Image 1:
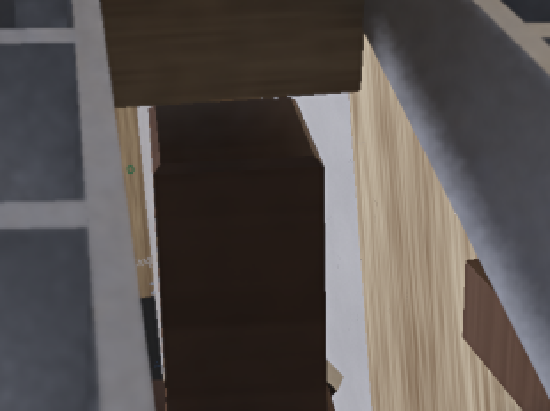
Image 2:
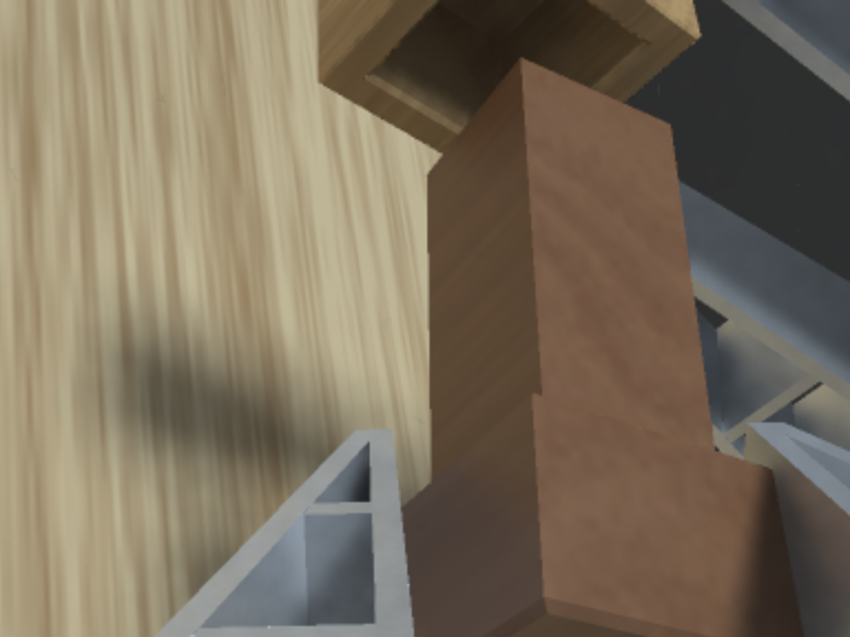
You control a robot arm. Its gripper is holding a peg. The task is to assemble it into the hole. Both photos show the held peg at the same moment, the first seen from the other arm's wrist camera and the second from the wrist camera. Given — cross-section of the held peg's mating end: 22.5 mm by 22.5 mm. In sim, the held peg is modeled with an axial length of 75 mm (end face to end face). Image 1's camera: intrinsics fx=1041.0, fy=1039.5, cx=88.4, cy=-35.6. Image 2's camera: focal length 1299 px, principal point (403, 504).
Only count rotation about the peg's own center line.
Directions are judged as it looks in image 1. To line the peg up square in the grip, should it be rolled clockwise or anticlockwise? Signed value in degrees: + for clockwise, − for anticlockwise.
28
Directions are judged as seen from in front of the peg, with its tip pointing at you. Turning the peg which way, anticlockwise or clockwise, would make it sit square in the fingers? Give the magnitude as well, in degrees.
28 degrees clockwise
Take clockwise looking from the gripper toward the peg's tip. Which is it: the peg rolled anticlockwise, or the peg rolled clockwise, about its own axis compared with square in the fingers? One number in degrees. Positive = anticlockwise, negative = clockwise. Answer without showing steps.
-28
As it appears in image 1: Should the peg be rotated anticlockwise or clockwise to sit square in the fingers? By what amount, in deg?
28 degrees clockwise
